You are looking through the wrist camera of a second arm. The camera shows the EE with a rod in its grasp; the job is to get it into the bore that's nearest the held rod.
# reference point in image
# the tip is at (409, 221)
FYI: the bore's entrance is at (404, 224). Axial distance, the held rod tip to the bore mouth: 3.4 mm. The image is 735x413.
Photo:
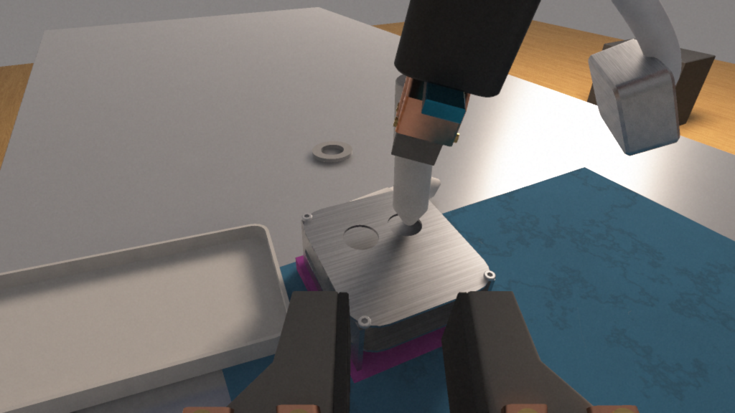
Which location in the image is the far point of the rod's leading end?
(409, 218)

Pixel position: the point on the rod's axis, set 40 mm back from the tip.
(412, 170)

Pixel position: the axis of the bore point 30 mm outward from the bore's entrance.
(410, 187)

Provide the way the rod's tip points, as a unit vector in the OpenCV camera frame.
[0.01, 0.78, 0.62]

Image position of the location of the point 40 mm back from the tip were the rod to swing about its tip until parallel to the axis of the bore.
(416, 170)

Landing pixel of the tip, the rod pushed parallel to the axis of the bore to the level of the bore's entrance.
(408, 225)

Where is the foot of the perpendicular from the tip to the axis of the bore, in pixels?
(405, 220)

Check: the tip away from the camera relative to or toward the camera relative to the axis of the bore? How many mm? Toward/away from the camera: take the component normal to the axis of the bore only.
Toward, 0.9 mm

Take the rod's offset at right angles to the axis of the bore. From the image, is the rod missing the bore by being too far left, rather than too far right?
No

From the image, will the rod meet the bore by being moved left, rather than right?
Yes

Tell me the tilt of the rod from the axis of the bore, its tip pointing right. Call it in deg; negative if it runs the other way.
+3.3

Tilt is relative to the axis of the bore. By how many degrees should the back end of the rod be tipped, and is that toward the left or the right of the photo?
3.3°, toward the right.
